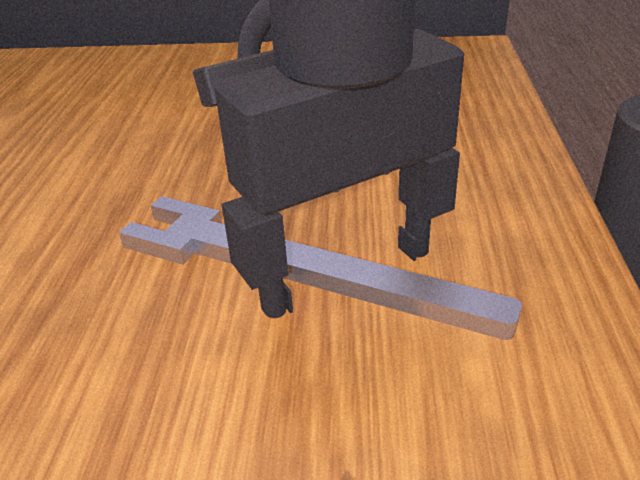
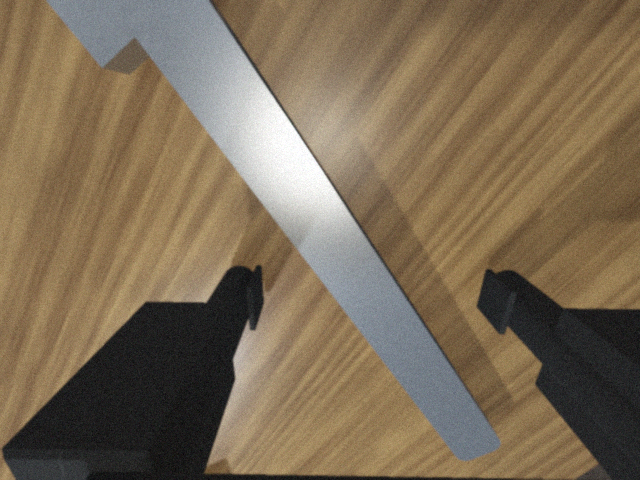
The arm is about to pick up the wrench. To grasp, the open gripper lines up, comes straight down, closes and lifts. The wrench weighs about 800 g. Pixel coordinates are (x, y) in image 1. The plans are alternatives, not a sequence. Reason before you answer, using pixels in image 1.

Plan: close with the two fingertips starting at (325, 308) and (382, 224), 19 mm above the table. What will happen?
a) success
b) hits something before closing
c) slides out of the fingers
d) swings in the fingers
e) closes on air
Way in: clear.
Between the pads: nothing. They close 5 mm short of it.
Answer: e

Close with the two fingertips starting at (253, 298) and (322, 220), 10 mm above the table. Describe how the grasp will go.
Way in: clear.
The fingers overlap it by 3 mm from their tips.
Width at the pads: 23 mm
Once gripped, the pads press on it head-on.
Weight: about 800 g
Center of mass: (291, 260), 1 mm horizontally from the middle of where it's gripped
The pads can hold that.
Answer: It's held firmly, and lifts cleanly.

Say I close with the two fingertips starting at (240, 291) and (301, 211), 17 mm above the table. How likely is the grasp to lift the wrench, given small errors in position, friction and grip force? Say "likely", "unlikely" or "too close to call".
Way in: clear.
Between the pads: nothing. They close 3 mm short of it.
Answer: unlikely

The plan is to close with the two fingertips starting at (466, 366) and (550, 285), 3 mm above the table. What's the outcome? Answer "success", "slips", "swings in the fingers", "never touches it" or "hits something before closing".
Way in: clear.
The fingers overlap it by 11 mm from their tips.
Width at the pads: 25 mm
Once gripped, the pads press on it about 10° from head-on.
Weight: about 800 g
Center of mass: (291, 260), 147 mm horizontally from the middle of where it's gripped
That's more twist than the pads can resist.
Answer: swings in the fingers

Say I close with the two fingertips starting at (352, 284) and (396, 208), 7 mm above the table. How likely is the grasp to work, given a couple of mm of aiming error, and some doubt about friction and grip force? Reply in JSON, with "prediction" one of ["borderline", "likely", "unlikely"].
Way in: a finger hits the wrench at (346, 275).
Answer: {"prediction": "unlikely"}
